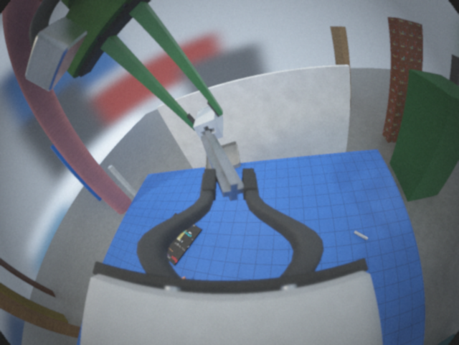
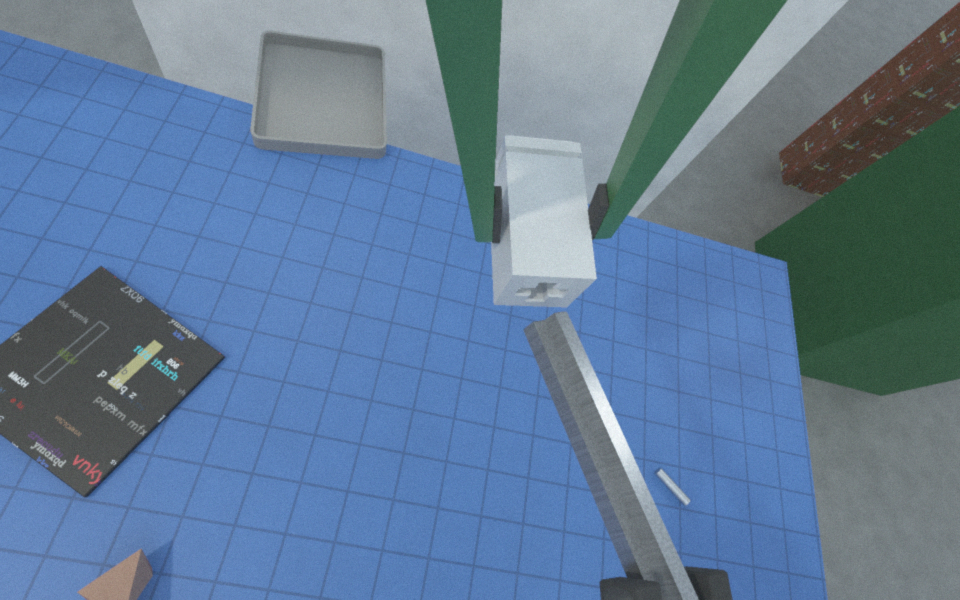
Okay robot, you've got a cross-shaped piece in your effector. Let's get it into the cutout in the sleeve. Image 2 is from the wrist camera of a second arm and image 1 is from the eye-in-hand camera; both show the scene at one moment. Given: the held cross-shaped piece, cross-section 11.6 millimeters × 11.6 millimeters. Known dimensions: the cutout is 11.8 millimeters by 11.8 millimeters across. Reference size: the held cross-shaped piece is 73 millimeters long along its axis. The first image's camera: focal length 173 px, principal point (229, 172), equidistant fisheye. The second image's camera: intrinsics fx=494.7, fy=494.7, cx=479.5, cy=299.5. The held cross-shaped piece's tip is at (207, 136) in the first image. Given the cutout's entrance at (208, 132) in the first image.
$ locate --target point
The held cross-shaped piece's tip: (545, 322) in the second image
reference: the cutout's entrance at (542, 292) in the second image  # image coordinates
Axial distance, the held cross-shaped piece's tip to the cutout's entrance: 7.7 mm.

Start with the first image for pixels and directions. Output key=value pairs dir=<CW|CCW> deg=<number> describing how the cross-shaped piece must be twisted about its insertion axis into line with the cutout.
dir=CCW deg=22.7
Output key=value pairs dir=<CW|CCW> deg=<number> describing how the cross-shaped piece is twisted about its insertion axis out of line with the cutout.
dir=CW deg=22.7
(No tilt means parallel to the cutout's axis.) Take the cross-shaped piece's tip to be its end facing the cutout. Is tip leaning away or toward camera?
away
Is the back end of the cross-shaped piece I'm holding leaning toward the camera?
Yes.
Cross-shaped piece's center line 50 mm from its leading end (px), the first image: (222, 168)
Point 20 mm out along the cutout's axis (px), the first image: (206, 145)
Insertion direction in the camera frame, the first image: [-0.02, -0.72, 0.70]
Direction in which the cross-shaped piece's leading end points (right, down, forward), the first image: [-0.29, -0.55, 0.78]
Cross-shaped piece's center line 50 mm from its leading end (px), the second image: (639, 537)
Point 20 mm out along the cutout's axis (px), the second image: (548, 373)
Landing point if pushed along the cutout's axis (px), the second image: (542, 292)
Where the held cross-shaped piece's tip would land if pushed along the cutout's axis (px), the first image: (208, 132)
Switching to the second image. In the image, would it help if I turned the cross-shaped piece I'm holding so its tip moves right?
Yes
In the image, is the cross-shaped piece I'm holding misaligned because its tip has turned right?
No
